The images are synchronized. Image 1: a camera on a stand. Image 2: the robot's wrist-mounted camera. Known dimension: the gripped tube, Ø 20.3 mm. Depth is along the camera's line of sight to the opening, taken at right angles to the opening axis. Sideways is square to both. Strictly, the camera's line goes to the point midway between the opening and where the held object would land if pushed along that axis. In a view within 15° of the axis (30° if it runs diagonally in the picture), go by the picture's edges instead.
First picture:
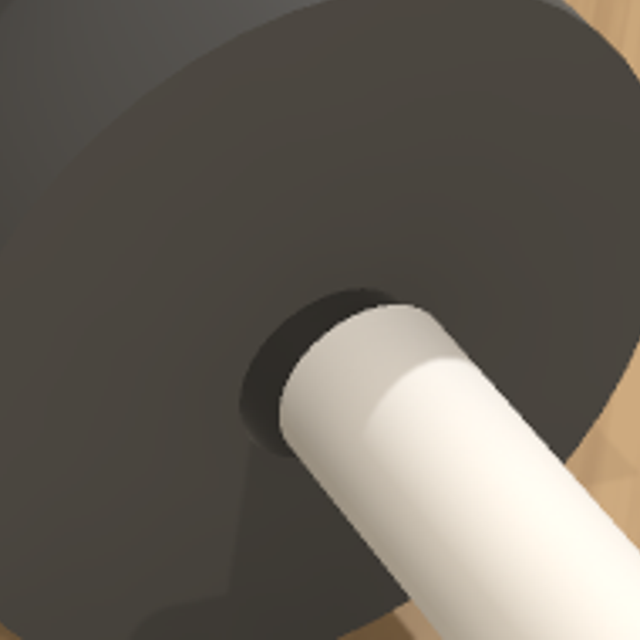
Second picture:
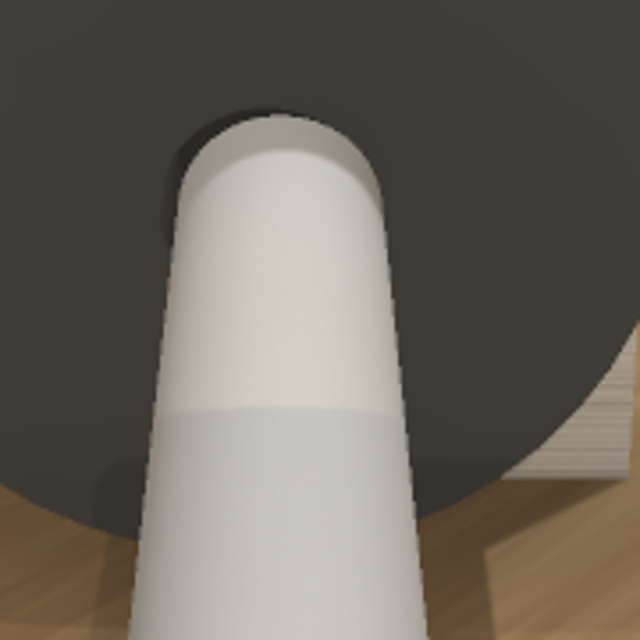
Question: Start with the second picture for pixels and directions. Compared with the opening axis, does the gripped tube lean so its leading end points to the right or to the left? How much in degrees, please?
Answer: left, 1°
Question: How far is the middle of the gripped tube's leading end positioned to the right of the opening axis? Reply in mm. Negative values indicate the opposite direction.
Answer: 1.4
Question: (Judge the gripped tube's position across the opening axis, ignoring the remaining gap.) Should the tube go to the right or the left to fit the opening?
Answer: It should go to the left.
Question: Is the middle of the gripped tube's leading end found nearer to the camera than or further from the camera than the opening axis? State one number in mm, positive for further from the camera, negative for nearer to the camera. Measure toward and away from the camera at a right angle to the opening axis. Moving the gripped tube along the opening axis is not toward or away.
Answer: -1.5
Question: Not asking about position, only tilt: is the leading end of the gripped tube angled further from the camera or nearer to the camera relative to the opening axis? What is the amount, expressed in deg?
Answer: nearer, 1°
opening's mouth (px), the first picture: (329, 373)
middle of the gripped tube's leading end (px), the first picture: (362, 383)
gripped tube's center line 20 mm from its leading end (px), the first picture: (467, 507)
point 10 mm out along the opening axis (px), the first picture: (378, 432)
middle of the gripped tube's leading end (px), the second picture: (280, 211)
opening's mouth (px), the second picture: (266, 209)
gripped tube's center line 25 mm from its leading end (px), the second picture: (279, 322)
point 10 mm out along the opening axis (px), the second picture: (263, 248)
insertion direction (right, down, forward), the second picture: [0.00, -0.35, 0.94]
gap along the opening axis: 3.9 mm
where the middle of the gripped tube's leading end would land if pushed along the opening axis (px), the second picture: (281, 196)
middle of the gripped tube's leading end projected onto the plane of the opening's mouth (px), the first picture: (344, 360)
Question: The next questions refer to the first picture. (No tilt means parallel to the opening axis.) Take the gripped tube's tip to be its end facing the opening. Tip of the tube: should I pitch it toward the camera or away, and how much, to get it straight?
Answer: Away, 2°
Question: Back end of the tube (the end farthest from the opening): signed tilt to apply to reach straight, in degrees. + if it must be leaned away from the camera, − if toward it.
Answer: -2°
